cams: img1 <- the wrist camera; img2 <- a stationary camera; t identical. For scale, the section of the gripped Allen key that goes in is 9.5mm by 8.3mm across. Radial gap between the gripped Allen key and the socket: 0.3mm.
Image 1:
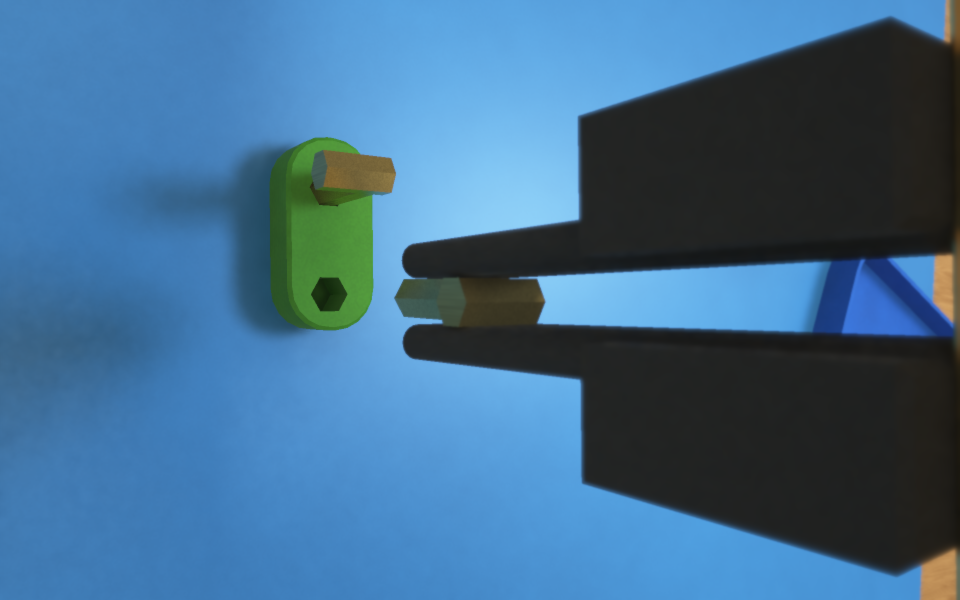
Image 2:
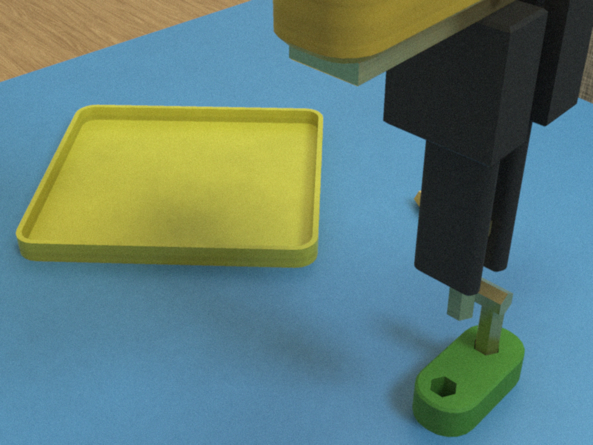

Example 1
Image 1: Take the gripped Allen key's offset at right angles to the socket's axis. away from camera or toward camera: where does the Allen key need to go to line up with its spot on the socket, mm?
toward camera, 3 mm

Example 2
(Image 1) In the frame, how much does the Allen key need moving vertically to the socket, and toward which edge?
1 mm, toward the top edge

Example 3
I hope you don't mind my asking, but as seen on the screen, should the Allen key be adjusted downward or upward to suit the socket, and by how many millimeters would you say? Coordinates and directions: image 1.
Upward, 1 mm

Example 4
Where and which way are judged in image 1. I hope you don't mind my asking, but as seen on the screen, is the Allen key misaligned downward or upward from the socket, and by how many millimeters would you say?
Downward, 1 mm

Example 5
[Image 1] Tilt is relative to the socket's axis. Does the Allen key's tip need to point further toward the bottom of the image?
Yes
